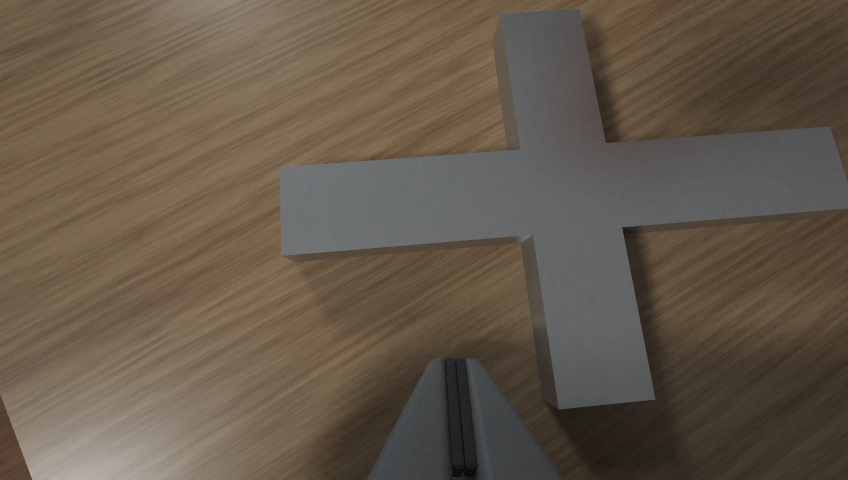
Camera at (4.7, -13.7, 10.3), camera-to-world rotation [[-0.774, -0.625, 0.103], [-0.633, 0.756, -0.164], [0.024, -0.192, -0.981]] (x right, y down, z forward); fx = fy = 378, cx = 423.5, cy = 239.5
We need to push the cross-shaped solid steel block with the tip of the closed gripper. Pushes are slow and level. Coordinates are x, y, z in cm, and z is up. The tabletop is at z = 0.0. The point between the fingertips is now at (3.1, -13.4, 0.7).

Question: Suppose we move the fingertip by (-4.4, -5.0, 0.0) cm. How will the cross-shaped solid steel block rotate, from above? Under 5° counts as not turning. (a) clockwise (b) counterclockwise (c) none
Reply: b

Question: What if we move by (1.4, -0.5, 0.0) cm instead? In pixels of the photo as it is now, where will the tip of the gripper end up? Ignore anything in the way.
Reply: (424, 310)

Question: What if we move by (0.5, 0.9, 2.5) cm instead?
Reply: (417, 403)
